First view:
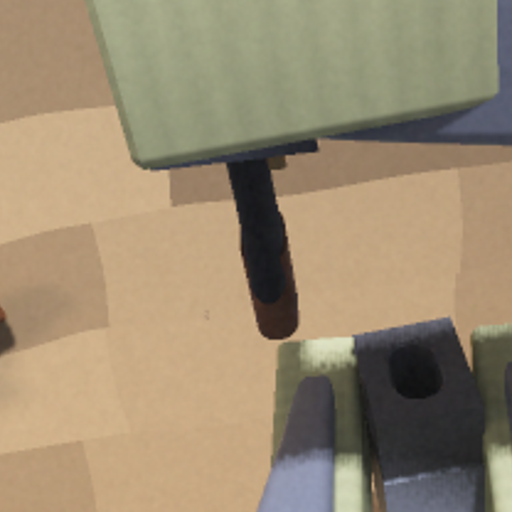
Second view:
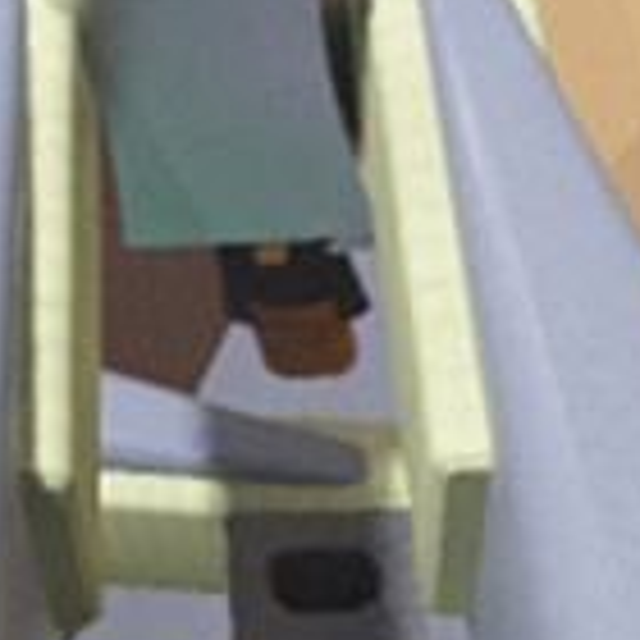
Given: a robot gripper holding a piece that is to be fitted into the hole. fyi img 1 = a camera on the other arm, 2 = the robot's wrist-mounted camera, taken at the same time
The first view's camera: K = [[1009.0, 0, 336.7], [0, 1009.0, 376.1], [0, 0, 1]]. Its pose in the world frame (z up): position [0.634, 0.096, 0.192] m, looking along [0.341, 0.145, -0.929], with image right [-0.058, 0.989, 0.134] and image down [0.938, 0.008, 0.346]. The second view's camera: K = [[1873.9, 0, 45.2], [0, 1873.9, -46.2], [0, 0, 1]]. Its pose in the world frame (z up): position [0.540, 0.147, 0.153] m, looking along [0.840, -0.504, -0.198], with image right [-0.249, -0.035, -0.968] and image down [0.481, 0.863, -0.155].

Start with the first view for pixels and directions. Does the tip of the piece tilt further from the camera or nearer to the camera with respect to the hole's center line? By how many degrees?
further, 8 deg
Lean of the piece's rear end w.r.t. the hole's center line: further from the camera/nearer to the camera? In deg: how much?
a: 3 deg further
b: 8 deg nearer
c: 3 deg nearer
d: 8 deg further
b
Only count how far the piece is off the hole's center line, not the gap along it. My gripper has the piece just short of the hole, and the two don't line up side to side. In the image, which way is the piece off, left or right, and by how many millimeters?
Left, 12 mm
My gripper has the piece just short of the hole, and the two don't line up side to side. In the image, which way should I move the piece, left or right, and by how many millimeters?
Right, 12 mm
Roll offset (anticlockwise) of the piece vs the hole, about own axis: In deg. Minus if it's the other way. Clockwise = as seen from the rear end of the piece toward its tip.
-6
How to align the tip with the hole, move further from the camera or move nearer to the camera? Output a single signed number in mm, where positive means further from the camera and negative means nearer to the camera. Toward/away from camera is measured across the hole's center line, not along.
1
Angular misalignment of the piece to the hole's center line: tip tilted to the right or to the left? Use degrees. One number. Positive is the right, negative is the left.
-1
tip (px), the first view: (278, 313)
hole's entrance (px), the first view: (415, 368)
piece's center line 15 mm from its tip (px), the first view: (252, 183)
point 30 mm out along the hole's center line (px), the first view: (388, 82)
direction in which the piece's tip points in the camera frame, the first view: [0.09, 0.64, 0.77]
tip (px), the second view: (310, 356)
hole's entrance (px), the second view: (323, 578)
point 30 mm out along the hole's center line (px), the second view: (321, 350)
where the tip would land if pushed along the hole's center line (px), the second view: (312, 425)
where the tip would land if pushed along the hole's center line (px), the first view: (294, 390)
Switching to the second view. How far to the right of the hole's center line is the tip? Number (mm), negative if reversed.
-1
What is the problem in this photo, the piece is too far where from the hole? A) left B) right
A
